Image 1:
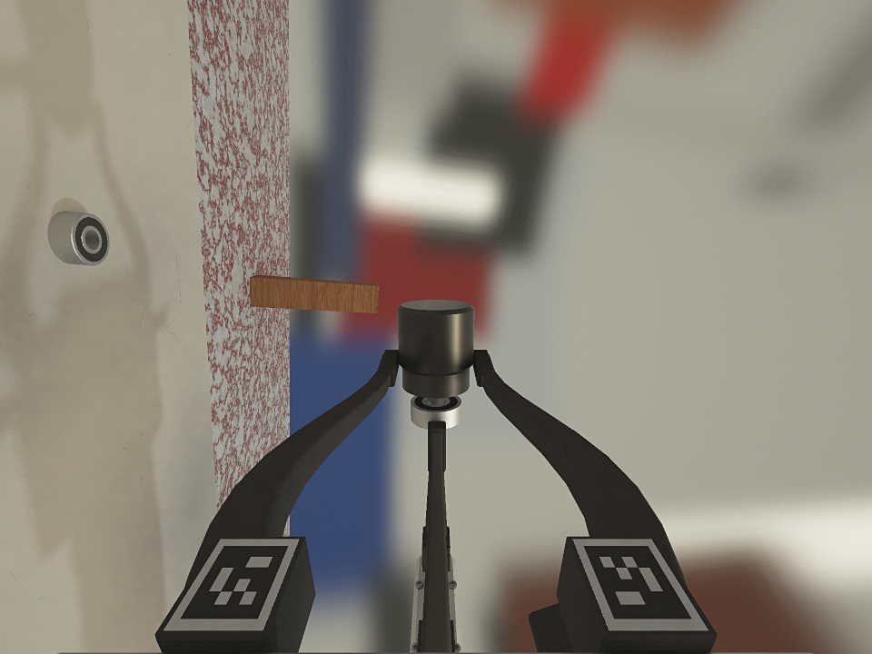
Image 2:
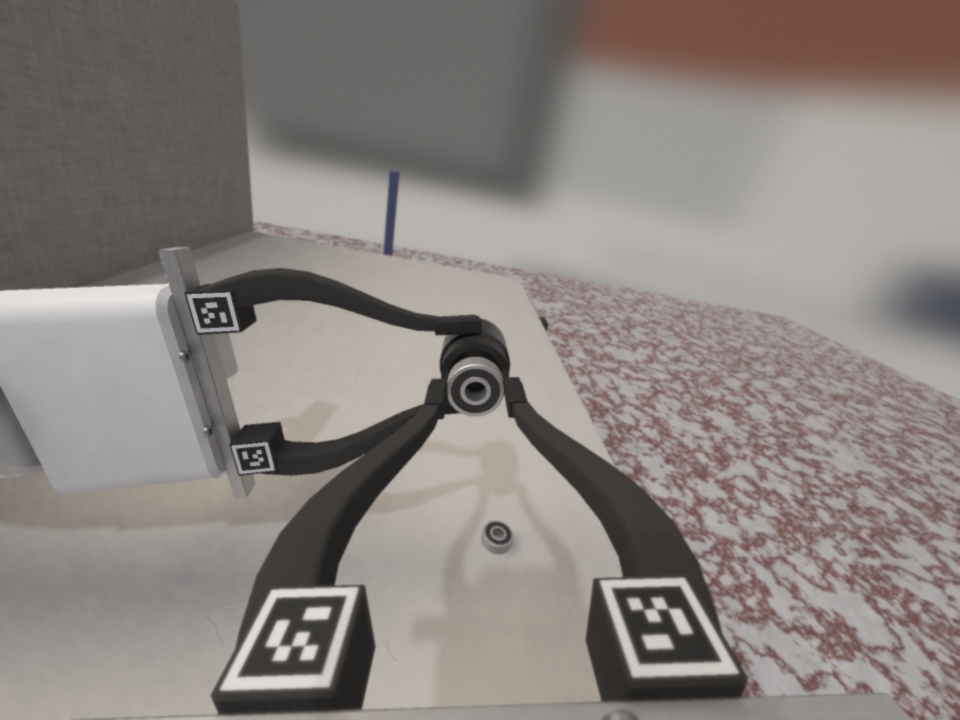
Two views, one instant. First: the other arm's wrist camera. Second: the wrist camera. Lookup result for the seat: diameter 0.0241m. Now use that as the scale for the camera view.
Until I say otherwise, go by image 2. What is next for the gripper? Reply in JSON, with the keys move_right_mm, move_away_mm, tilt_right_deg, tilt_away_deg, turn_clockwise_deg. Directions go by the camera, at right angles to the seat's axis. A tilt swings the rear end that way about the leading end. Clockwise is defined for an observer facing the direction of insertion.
{"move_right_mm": 0.0, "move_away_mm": 0.0, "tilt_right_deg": 0, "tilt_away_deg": 0, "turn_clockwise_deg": 0}
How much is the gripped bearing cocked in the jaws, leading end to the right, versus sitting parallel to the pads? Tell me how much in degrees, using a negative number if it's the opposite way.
0
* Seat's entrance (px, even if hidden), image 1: (435, 384)
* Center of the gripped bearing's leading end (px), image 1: (436, 400)
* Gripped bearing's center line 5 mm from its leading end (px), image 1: (436, 410)
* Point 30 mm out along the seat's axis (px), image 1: (435, 443)
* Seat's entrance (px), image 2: (475, 375)
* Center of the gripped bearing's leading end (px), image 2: (475, 382)
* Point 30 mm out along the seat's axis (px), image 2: (475, 407)
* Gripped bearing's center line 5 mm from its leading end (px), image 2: (475, 387)
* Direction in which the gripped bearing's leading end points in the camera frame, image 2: [-0.02, -0.37, 0.93]
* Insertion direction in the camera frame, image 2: [-0.02, -0.37, 0.93]
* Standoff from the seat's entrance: 8.0 mm
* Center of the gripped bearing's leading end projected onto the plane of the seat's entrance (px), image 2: (475, 375)
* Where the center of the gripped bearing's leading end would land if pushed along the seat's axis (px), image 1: (436, 384)
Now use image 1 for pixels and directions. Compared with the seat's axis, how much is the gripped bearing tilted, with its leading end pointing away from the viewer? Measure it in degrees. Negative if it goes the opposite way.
0
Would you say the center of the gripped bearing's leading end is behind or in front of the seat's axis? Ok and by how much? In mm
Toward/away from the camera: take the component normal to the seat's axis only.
0.0 mm
